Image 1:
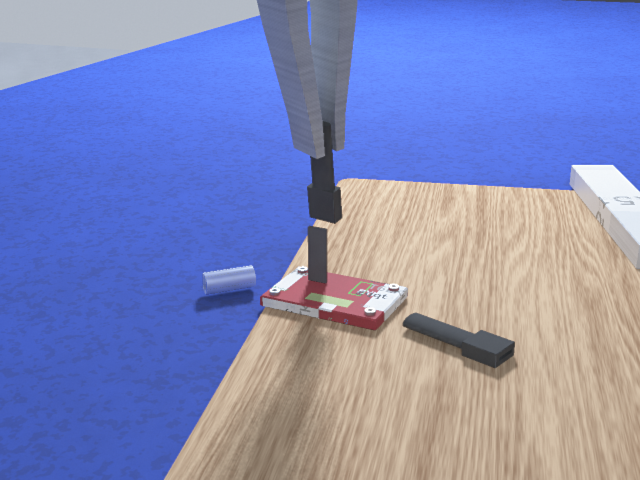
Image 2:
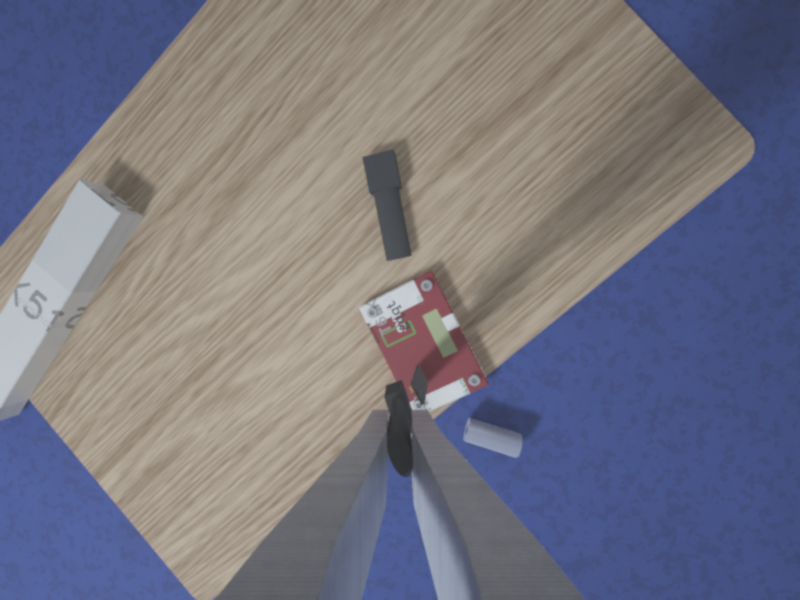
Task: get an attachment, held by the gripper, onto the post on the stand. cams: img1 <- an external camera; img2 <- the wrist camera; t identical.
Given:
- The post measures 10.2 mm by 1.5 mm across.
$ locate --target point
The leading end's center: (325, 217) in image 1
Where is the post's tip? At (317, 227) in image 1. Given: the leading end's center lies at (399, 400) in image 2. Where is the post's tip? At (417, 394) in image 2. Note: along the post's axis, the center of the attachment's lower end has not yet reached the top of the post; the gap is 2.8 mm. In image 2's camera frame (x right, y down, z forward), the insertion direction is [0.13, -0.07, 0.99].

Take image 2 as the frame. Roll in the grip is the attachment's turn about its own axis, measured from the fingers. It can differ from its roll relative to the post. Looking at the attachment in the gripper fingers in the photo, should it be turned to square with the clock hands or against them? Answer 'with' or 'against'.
with

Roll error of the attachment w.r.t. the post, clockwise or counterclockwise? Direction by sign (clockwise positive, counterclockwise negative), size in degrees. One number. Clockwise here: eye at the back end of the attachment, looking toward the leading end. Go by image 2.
8

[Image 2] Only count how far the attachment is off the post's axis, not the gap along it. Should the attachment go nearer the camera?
Yes

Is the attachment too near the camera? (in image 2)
No

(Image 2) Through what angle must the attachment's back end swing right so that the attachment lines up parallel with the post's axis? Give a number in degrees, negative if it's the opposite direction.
-6

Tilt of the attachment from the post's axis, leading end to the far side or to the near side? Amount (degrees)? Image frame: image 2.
6° to the far side

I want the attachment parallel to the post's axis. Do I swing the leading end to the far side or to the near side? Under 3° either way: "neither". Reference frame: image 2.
near side
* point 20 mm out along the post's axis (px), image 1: (317, 188)
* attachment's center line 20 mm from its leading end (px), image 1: (323, 182)
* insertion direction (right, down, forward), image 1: [0.01, 0.93, 0.37]
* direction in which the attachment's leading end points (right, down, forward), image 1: [0.07, 0.87, 0.49]
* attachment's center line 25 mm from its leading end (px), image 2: (399, 421)
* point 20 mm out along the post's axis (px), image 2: (412, 412)
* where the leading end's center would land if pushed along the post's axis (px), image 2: (400, 398)
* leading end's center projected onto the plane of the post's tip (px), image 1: (325, 223)

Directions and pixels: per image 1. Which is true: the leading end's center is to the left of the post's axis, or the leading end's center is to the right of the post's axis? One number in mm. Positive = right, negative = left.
4.3

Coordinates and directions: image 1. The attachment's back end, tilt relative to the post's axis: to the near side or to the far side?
near side

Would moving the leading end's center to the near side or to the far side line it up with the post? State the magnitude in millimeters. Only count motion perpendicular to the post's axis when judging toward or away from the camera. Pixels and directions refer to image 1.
5.7 mm to the near side

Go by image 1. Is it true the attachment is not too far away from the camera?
No
